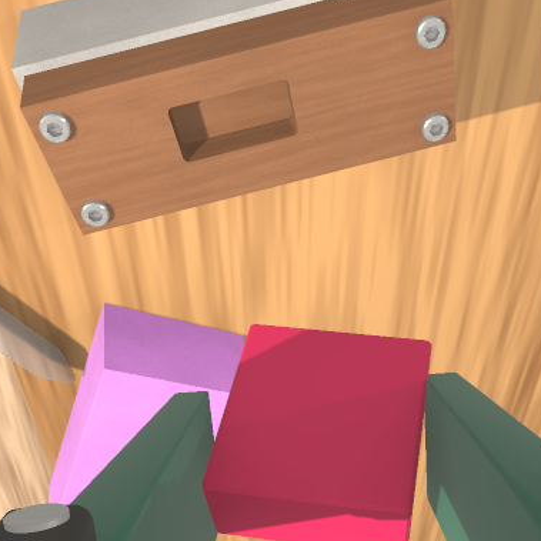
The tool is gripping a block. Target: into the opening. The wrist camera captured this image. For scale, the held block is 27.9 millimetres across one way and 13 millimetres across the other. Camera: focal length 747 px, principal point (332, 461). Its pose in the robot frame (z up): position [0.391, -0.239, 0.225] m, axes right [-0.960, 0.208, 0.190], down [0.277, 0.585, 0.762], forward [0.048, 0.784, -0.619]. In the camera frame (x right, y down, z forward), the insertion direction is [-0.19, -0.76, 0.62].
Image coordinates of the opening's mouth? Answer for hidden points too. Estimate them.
(234, 122)
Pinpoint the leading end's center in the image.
(340, 358)
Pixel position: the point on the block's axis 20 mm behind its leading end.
(319, 462)
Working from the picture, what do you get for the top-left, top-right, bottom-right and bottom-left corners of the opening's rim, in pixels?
(166, 108), (287, 78), (298, 134), (184, 163)
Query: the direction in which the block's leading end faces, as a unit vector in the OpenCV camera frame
[0.16, -0.82, 0.55]
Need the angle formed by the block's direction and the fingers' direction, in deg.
40
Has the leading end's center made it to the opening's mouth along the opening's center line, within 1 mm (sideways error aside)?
no
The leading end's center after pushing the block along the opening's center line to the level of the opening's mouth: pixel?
(265, 98)
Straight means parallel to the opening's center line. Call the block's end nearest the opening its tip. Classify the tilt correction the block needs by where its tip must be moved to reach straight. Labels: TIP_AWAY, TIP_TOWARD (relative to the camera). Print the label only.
TIP_AWAY
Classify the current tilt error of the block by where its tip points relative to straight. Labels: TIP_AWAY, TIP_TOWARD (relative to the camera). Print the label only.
TIP_TOWARD
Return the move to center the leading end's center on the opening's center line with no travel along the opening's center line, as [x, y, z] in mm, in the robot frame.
[8.5, 3.2, 0.0]
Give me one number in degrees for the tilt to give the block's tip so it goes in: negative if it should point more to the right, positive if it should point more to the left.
+21°
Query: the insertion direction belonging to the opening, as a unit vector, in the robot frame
[0.00, 0.00, -1.00]
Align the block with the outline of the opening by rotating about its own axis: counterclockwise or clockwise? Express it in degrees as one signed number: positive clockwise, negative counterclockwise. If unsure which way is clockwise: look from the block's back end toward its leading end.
-7
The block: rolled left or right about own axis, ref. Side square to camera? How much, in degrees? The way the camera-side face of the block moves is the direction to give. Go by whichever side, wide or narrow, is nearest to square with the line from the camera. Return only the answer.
9 degrees left
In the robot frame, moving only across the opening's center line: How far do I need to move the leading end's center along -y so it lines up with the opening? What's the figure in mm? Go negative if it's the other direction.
-3.2
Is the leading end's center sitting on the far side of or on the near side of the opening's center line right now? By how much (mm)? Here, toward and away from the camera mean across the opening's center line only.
3.6 mm to the near side
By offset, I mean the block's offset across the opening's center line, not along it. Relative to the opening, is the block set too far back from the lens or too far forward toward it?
Too far forward toward the lens, 3.6 mm.
